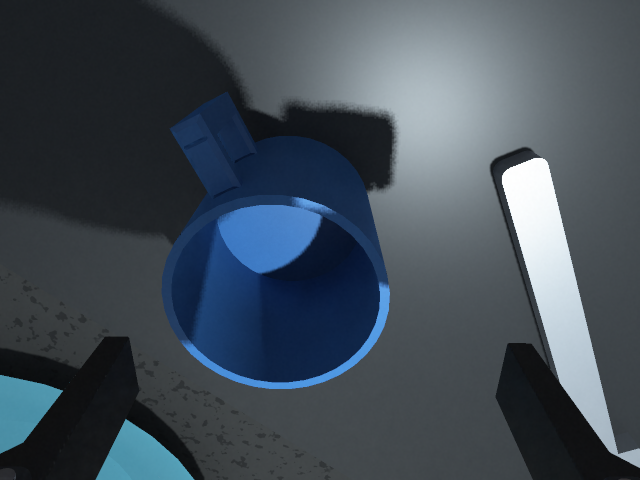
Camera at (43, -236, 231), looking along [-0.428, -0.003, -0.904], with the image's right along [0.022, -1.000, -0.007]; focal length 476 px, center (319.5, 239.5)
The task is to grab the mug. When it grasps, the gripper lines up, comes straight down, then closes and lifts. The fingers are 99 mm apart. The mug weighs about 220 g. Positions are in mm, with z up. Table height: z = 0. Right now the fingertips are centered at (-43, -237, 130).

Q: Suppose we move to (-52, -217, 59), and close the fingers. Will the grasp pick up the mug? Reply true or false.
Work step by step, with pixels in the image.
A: Open fingertips: (151, 267) and (391, 271)
Their height above the table: 59 mm
Way in: clear.
The fingers overlap it by 25 mm from their tips.
Width at the pads: 82 mm
Once gripped, the pads press on it head-on.
Weight: about 220 g
Center of mass: (279, 233), 6 mm horizontally from the middle of where it's gripped
The pads can hold that.
Answer: true
